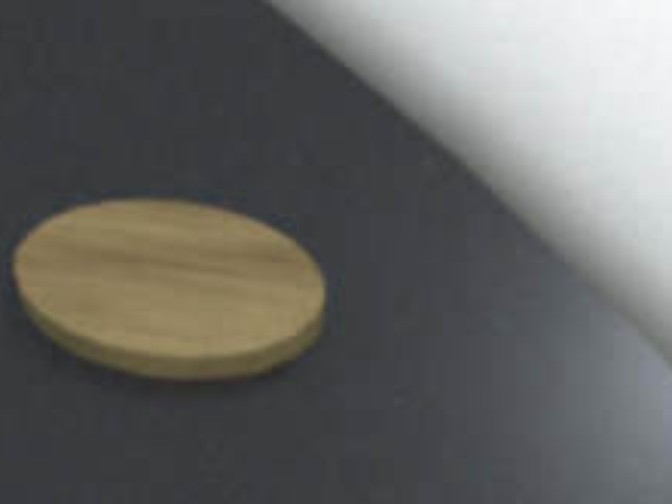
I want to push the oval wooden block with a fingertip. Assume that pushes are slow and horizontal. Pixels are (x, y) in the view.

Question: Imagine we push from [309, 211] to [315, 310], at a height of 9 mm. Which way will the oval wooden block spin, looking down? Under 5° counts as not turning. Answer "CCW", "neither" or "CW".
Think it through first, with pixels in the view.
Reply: In the view, it goes mostly down.
The center of mass is at [169, 287].
The push's line passes right of the center of mass.
Pushing down, right of the center of mass, turns it clockwise.
Answer: CW
